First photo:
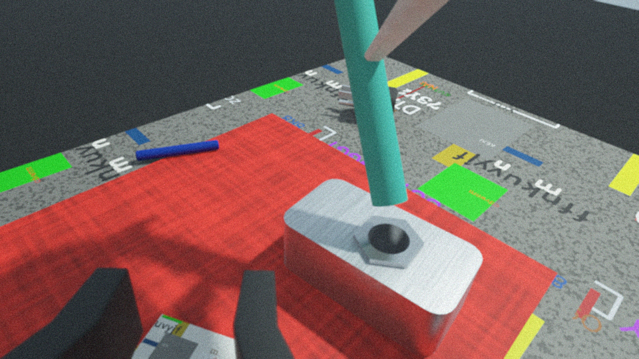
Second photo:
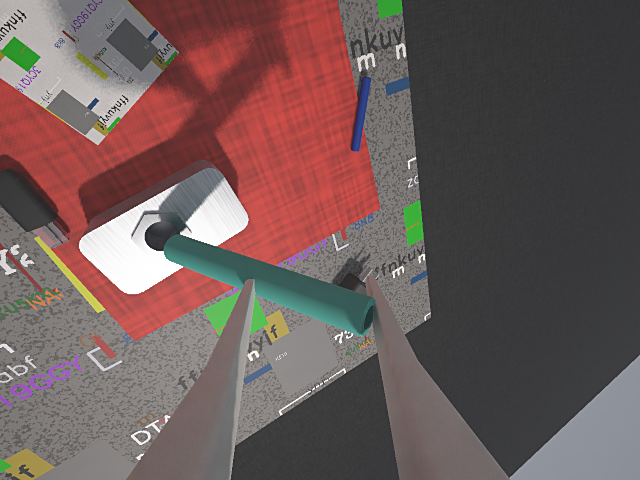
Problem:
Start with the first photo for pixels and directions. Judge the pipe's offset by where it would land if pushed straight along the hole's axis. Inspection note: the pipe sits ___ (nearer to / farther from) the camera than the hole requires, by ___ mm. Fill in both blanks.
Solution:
Farther from, 6.3 mm
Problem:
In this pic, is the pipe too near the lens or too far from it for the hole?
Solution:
Too far
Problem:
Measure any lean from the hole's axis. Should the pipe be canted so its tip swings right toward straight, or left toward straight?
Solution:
Left
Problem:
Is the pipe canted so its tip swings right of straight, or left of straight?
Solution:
Right
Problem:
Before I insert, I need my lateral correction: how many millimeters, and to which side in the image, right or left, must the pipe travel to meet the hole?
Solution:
3.2 mm, right
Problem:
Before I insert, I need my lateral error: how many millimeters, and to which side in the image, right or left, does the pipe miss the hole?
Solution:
3.2 mm, left
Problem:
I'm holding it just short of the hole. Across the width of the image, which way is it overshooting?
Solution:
To the left.
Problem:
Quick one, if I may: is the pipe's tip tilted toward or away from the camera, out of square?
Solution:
Toward
